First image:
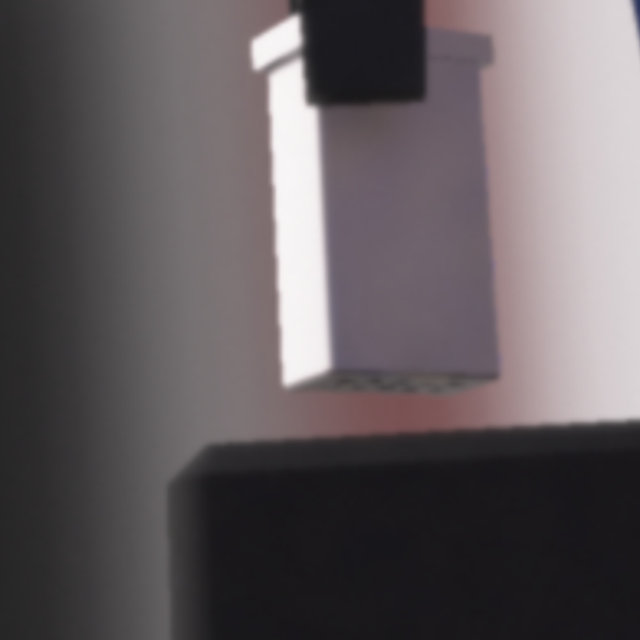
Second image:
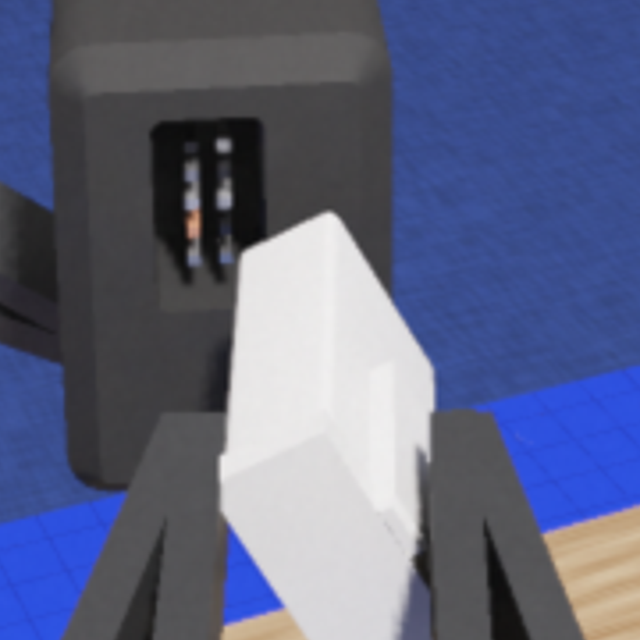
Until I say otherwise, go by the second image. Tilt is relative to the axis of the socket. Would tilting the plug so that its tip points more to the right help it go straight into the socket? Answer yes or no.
no

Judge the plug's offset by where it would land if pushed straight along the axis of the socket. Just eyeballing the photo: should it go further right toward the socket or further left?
It should go further left.

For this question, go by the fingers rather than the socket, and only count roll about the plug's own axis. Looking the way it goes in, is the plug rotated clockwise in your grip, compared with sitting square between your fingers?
No

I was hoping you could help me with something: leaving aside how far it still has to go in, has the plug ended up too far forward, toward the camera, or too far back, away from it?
back

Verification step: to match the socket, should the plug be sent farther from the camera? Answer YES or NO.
NO

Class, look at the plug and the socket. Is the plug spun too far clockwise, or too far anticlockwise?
anticlockwise

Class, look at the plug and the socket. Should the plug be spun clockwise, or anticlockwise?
clockwise
